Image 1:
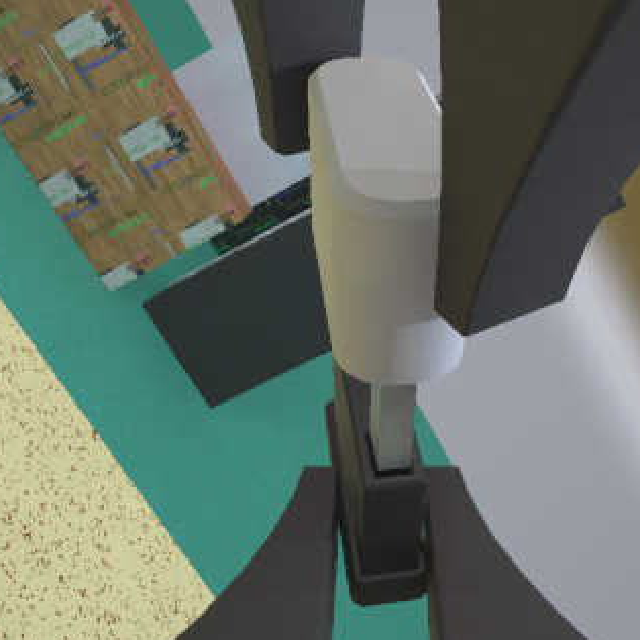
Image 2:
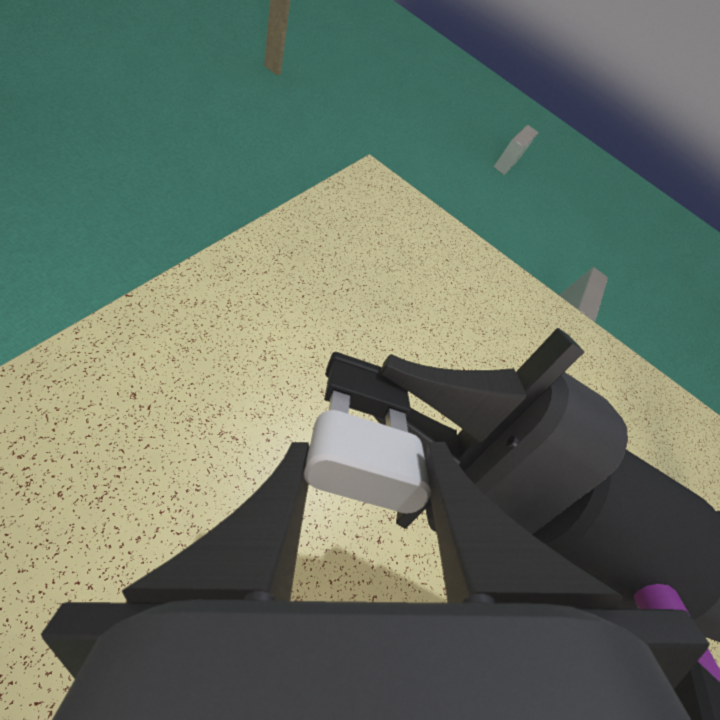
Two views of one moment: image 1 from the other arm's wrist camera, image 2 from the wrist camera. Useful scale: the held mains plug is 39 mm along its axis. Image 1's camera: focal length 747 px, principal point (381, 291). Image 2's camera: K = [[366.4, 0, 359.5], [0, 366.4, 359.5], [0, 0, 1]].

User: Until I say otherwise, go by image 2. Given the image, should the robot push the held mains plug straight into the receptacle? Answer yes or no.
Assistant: Yes. It's lined up and straight, so slide it straight in.

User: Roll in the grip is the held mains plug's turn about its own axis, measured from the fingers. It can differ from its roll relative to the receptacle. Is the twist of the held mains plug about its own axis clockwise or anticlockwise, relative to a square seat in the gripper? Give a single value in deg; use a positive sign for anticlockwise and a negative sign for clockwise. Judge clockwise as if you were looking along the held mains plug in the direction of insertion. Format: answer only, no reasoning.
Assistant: -21.2
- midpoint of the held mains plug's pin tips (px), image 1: (375, 388)
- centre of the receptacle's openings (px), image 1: (375, 389)
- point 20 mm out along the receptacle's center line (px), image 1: (378, 269)
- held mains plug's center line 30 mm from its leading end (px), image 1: (382, 195)
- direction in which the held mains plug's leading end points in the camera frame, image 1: [-0.03, 0.79, 0.61]
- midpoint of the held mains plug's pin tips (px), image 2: (367, 405)
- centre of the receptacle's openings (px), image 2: (367, 405)
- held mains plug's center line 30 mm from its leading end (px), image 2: (368, 463)
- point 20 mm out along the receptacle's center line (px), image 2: (368, 441)
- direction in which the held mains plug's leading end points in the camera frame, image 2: [0.02, -0.47, 0.88]
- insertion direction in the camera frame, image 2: [0.02, -0.47, 0.88]
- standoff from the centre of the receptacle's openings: 0.2 mm
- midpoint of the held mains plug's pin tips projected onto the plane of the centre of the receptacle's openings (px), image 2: (367, 405)
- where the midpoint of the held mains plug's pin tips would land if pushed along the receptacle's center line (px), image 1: (375, 389)
